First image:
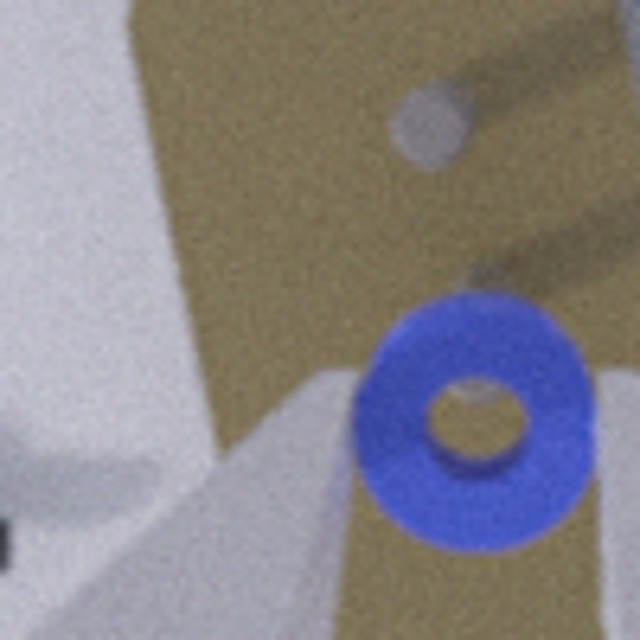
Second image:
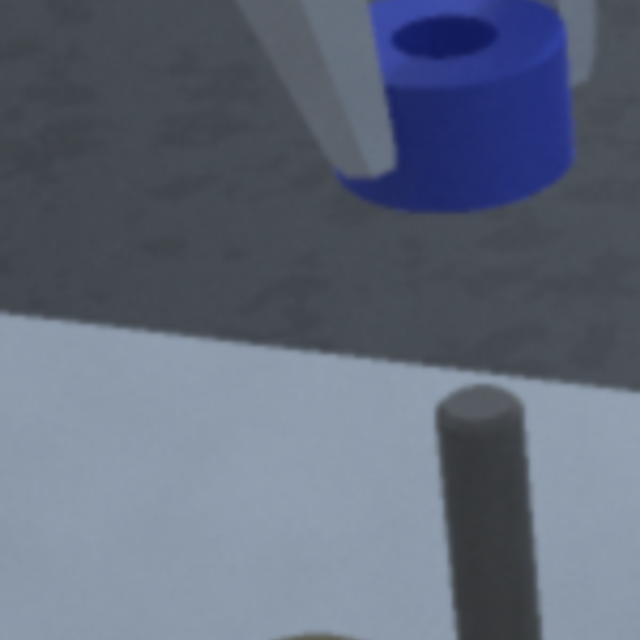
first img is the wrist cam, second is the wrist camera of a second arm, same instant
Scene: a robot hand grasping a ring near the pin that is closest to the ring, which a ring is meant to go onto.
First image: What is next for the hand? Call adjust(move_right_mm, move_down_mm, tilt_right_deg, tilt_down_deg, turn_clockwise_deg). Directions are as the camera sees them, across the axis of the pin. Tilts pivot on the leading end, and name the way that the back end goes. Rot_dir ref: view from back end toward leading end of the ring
adjust(0.0, -0.2, 0, 0, 0)
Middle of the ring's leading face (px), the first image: x=478, y=407
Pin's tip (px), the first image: x=481, y=365
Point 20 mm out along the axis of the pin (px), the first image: x=479, y=401
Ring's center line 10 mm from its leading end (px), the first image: x=477, y=429
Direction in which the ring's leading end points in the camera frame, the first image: [-0.02, -0.07, 1.00]
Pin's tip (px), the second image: x=478, y=402
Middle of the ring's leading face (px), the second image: x=455, y=161
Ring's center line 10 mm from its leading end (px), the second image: x=445, y=46
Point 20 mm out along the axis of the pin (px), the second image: x=459, y=185
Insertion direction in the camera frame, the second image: [0.00, 0.87, 0.50]
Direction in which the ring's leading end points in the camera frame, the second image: [0.00, 0.87, 0.50]
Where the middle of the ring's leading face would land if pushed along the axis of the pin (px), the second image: x=477, y=401
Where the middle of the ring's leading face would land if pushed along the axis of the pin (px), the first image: x=480, y=367
